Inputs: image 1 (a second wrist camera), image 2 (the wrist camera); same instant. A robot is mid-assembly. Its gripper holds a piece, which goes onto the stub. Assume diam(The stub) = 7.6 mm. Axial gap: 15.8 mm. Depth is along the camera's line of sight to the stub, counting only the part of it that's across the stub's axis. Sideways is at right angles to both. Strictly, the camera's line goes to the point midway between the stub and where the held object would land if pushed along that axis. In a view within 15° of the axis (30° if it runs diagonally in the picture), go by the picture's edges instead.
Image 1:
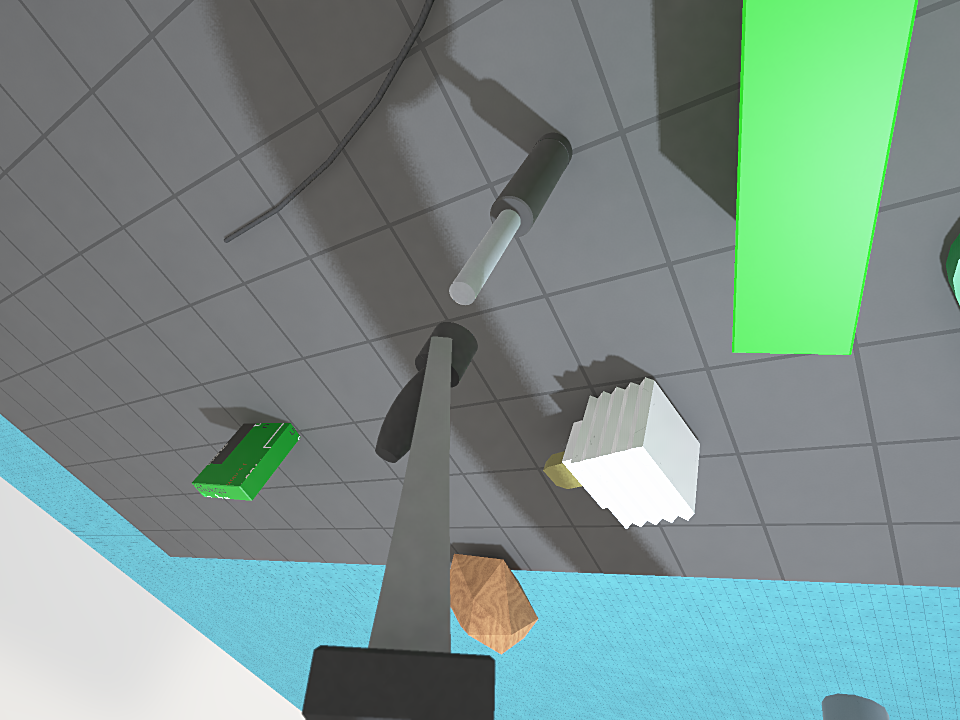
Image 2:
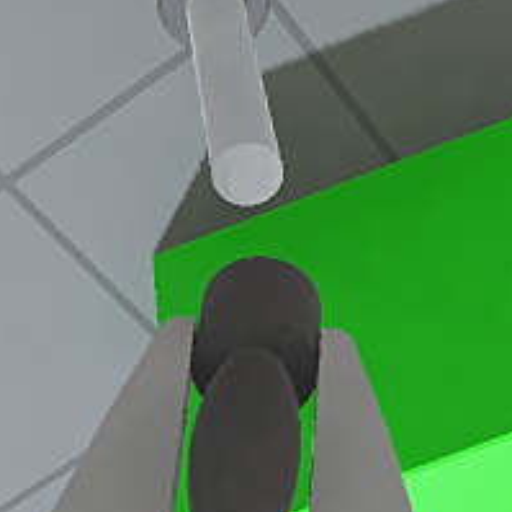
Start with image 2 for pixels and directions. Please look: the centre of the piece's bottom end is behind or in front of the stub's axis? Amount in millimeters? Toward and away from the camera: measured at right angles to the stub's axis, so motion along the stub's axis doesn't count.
5 mm behind
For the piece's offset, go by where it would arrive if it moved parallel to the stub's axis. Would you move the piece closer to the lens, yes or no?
Yes
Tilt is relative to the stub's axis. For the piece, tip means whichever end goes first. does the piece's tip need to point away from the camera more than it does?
no
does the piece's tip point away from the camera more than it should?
yes
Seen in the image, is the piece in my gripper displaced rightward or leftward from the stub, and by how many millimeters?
Leftward, 1 mm
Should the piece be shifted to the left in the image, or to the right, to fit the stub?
It should be shifted to the right.
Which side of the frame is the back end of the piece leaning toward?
Left
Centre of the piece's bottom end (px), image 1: (456, 338)
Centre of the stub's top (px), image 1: (460, 296)
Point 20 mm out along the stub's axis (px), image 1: (431, 341)
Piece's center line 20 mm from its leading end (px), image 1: (420, 398)
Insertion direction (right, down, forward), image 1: [0.33, -0.63, 0.70]
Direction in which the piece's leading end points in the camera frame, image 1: [0.40, -0.72, 0.57]
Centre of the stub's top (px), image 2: (249, 181)
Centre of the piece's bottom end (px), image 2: (261, 307)
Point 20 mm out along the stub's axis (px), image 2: (269, 286)
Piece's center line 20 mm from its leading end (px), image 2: (248, 425)
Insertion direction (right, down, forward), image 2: [-0.16, -0.59, 0.79]
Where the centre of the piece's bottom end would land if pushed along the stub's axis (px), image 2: (246, 224)
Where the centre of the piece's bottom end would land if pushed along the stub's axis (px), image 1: (477, 303)
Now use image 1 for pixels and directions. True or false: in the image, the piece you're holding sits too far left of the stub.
False
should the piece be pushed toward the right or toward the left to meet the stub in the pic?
toward the left
